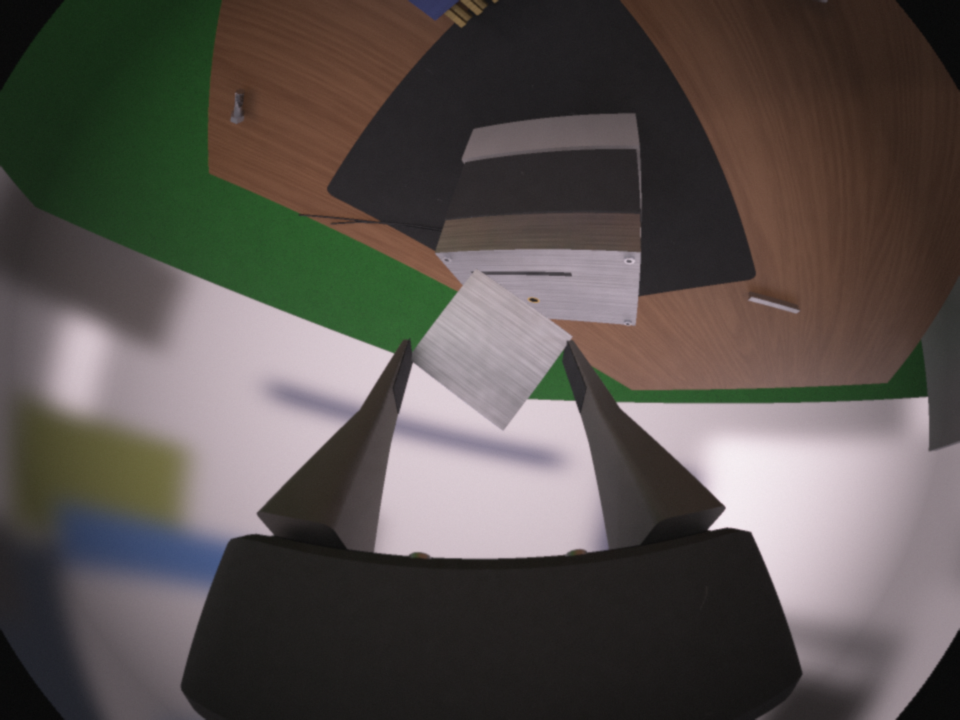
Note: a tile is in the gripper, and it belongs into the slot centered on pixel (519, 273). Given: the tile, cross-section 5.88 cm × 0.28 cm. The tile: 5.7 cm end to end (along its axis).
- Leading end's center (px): [523, 301]
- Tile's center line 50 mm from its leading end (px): [463, 383]
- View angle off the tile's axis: 76°
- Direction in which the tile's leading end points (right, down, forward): [0.60, -0.80, 0.03]
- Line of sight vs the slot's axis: 61°
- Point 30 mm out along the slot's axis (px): [509, 321]
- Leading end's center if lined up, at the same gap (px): [511, 312]
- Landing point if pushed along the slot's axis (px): [531, 260]

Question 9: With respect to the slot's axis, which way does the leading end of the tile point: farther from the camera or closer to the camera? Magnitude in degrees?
Closer, 10°

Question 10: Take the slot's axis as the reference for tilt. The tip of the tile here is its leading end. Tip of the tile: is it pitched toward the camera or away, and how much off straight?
Toward, 10°

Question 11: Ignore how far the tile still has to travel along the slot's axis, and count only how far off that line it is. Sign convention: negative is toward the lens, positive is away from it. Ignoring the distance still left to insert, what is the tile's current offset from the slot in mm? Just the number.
-16.4

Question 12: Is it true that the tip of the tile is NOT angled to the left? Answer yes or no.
yes

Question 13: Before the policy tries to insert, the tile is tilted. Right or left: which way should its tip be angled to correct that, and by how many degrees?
Left, 25 degrees

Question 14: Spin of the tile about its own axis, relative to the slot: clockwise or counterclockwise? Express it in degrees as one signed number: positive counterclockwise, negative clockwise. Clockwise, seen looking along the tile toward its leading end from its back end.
-22
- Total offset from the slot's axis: 17.2 mm
